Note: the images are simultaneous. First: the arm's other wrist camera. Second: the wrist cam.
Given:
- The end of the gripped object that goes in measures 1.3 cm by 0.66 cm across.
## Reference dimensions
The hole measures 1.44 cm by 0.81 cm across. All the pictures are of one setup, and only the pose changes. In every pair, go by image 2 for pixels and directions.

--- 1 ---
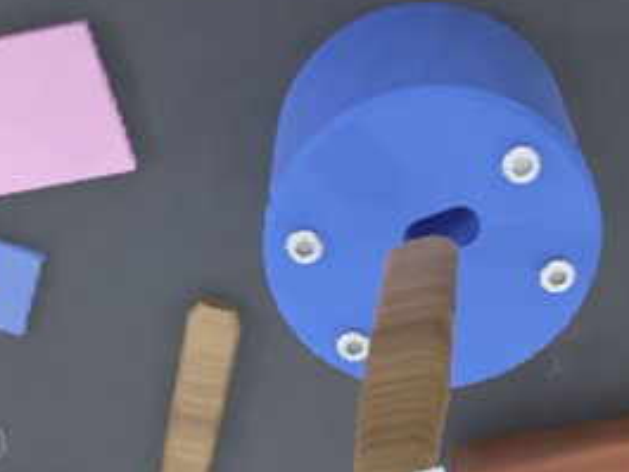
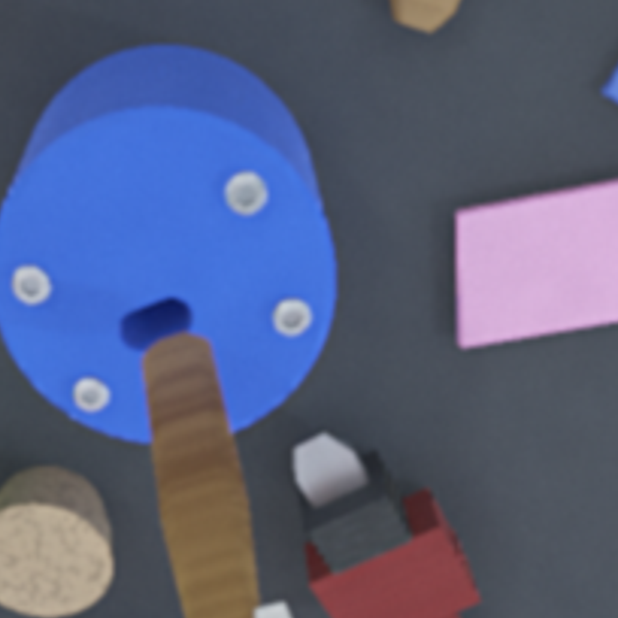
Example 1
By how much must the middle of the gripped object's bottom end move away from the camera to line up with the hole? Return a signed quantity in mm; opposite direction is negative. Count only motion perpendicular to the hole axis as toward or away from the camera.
0
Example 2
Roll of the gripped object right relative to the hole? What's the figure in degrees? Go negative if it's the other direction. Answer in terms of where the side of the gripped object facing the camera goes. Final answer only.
+6
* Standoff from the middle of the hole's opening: 7 mm

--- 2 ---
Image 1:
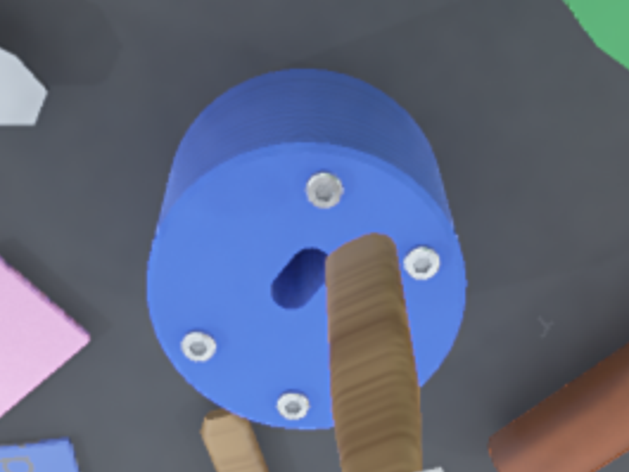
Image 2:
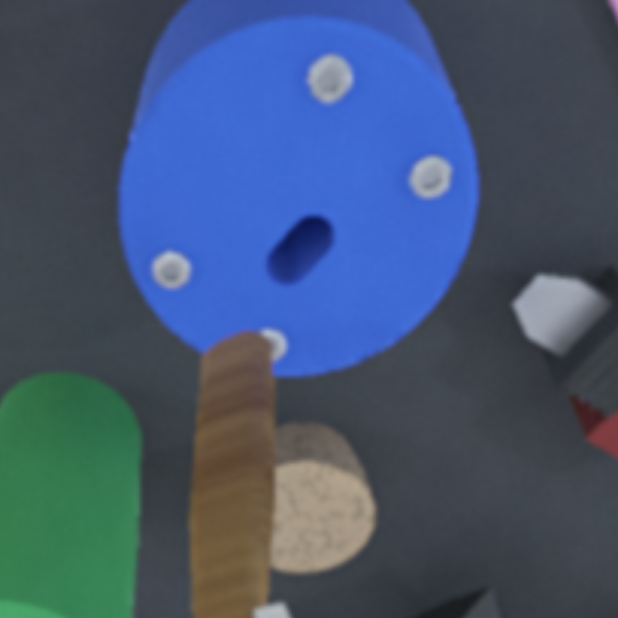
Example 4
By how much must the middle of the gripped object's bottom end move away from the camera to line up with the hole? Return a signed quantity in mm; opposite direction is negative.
-11
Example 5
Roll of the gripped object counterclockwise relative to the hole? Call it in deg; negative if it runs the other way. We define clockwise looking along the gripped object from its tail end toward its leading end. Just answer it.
-27
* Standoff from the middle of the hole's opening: 12 mm

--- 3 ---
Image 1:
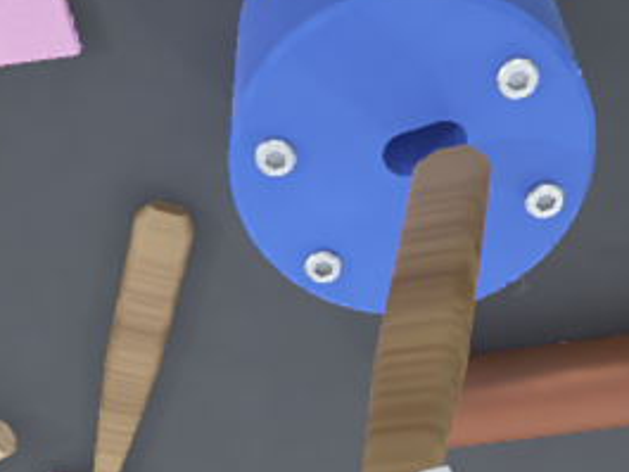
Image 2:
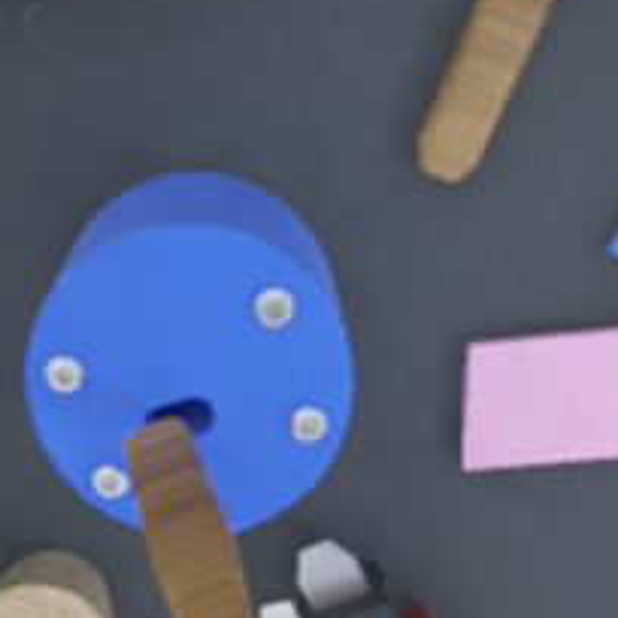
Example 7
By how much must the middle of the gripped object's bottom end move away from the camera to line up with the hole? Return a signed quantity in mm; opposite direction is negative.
-2
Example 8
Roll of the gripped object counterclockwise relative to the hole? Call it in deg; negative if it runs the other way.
0
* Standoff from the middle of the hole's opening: 4 mm

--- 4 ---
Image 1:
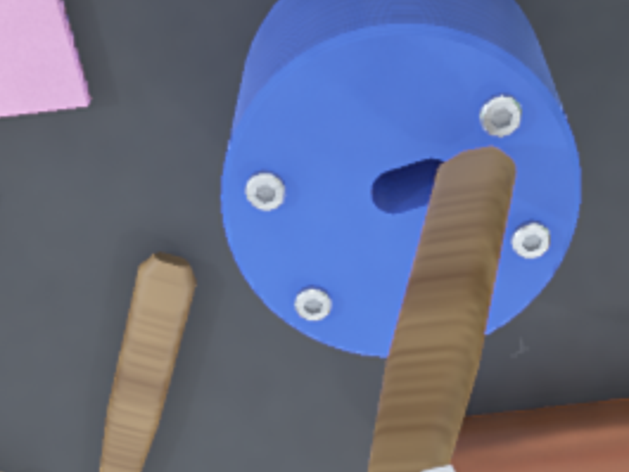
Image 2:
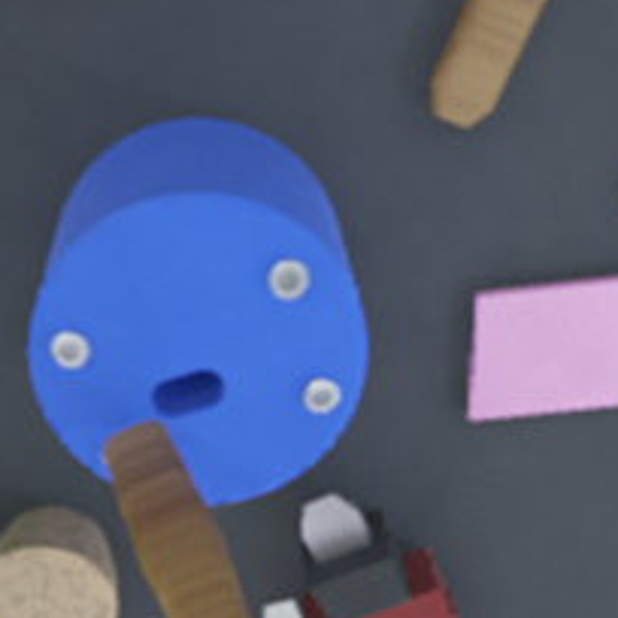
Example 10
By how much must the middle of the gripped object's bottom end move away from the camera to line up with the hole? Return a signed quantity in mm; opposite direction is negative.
-7
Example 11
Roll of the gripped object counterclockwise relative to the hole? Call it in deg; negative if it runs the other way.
0
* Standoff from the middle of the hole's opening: 4 mm

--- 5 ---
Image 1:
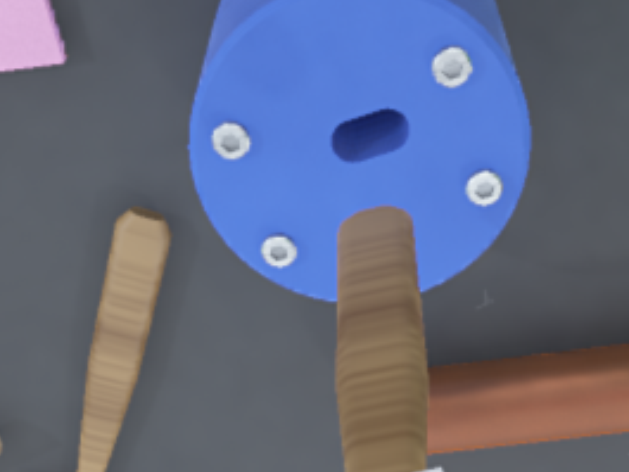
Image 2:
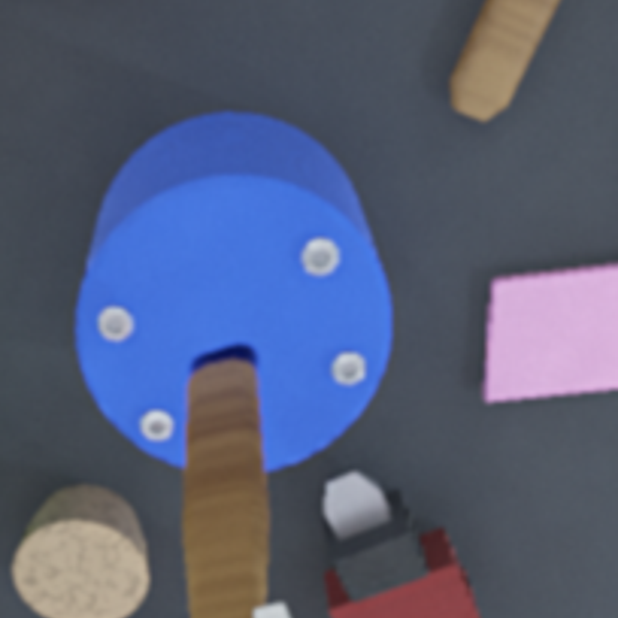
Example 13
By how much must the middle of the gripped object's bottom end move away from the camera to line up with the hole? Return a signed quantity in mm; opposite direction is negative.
+7
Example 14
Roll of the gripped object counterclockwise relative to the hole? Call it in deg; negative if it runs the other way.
-5
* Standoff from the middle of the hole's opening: 16 mm
